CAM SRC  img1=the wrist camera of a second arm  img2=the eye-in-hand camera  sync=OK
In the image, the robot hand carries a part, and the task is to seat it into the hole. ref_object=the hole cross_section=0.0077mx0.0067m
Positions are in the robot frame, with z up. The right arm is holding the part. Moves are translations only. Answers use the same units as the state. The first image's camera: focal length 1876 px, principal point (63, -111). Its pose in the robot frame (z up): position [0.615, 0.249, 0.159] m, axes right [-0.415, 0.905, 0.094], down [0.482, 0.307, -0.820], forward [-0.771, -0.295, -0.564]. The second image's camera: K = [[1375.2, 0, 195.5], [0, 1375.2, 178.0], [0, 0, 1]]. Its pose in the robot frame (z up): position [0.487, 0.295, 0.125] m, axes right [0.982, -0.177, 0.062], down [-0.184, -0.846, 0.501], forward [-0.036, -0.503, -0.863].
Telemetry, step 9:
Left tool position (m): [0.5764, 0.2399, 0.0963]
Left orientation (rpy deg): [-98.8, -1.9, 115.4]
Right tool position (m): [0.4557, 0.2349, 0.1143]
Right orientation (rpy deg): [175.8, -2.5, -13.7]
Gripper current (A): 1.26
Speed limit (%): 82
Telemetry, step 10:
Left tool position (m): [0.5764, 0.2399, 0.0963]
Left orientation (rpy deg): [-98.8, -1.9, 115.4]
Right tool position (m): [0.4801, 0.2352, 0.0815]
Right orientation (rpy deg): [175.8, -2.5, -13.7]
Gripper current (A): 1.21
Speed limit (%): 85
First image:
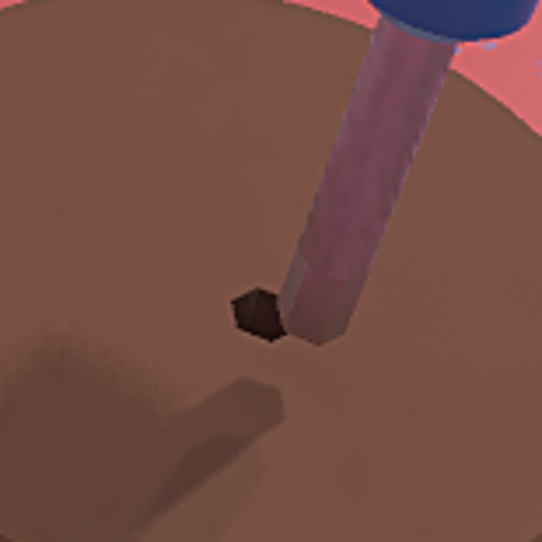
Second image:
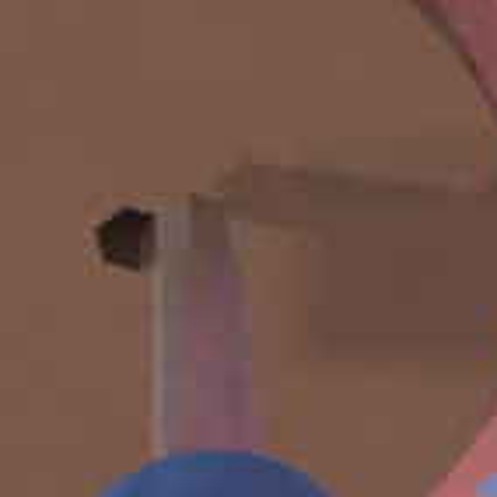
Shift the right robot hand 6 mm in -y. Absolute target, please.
[0.4801, 0.2292, 0.0815]
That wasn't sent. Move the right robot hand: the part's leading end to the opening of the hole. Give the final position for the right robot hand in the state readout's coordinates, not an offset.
[0.4734, 0.2295, 0.0730]
